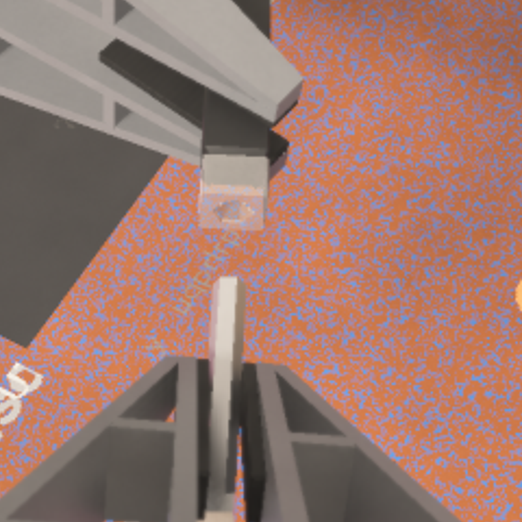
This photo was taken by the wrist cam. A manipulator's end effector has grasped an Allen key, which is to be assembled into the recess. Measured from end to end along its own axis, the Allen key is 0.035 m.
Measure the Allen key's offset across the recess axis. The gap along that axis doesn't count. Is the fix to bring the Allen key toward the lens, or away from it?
Toward the lens, 1.9 mm.

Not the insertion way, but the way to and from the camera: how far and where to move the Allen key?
1.9 mm closer to the camera

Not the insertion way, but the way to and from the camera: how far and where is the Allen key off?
1.9 mm too far from the camera

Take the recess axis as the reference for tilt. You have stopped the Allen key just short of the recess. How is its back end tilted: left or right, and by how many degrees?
Left, 2°

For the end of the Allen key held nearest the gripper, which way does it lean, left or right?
left
